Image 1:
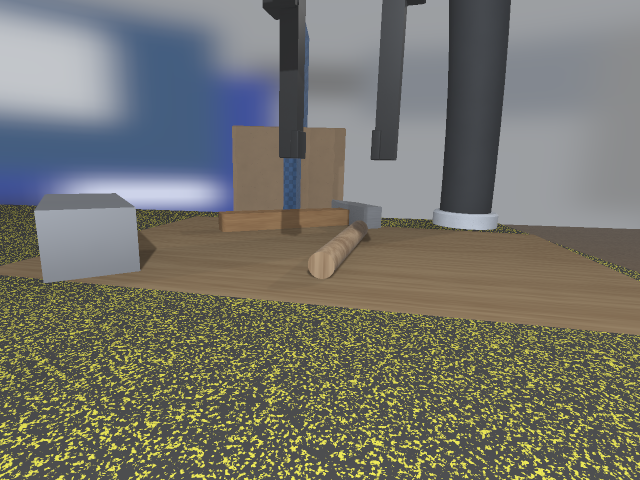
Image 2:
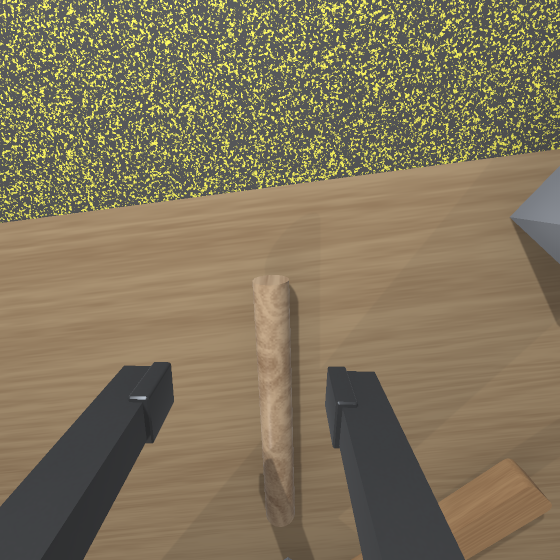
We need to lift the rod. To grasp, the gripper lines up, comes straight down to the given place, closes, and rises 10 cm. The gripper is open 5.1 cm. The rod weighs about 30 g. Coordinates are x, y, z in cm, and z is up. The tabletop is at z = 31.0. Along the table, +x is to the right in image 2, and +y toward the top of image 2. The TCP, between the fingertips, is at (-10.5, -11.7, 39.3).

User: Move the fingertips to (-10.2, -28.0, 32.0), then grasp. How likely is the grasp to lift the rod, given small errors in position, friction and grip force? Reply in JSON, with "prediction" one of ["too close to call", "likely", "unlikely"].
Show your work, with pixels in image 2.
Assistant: Open fingertips: (234, 525) and (307, 527)
Their height above the table: 1.0 cm
Way in: clear.
Between the pads: nothing. They close 0.6 cm to the side of it.
Answer: {"prediction": "unlikely"}

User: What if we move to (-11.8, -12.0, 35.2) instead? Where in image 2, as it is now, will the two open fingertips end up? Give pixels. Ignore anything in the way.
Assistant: (174, 334) and (285, 336)

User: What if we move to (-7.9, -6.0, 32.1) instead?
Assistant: (261, 198) and (364, 200)
